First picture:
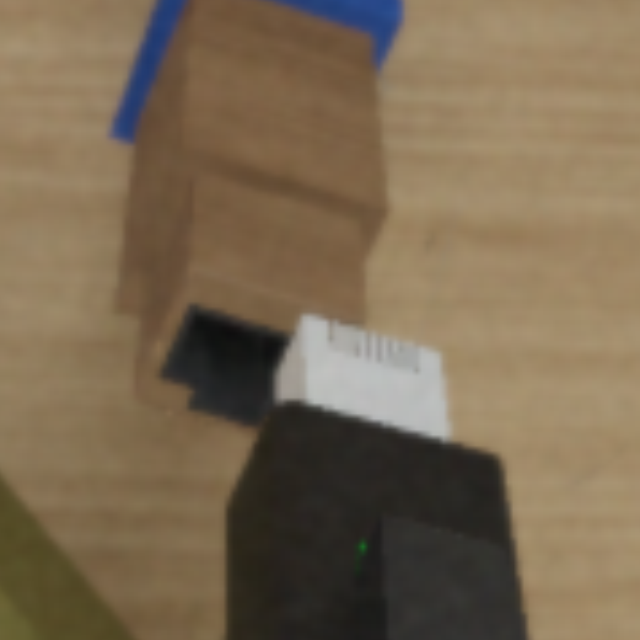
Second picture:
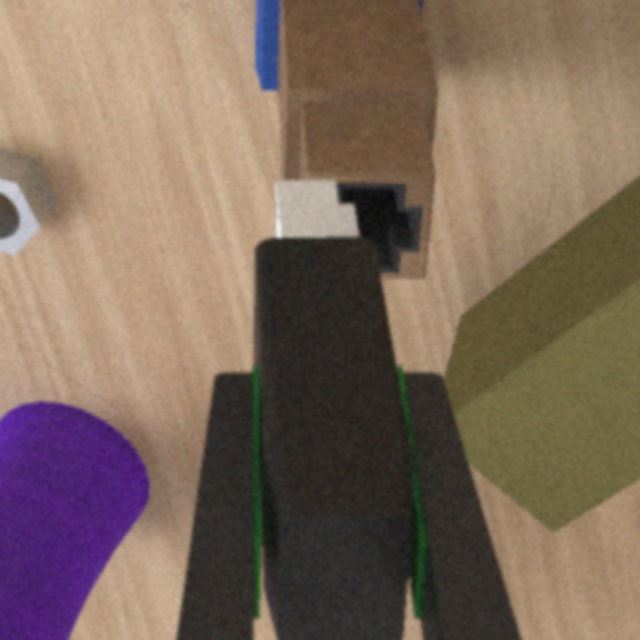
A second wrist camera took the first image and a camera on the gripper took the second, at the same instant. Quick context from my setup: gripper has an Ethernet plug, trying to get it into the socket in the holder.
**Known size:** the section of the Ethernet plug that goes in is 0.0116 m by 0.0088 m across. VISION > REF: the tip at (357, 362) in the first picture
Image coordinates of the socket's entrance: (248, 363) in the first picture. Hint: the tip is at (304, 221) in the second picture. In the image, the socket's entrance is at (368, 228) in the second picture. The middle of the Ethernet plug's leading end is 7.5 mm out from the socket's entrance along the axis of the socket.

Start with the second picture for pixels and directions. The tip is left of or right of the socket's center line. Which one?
Left
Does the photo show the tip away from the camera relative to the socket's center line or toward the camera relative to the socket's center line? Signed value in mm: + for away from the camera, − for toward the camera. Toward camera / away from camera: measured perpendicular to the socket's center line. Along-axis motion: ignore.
-7.4
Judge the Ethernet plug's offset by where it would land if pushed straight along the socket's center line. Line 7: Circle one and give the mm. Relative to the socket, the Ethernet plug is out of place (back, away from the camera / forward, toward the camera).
Forward, toward the camera, 7.4 mm
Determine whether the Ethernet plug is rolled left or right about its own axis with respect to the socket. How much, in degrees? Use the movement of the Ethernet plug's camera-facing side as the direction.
Left, 1 degree
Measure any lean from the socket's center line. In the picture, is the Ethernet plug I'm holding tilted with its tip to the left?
Yes
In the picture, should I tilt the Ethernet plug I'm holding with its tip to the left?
No
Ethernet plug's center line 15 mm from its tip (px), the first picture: (364, 482)
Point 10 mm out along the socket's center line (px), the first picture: (246, 434)
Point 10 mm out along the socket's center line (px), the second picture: (374, 280)
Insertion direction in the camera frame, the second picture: [0.00, -0.49, 0.87]
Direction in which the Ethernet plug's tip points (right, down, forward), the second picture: [-0.03, -0.48, 0.88]
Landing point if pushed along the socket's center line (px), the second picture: (302, 183)
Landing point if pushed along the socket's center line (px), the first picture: (354, 311)
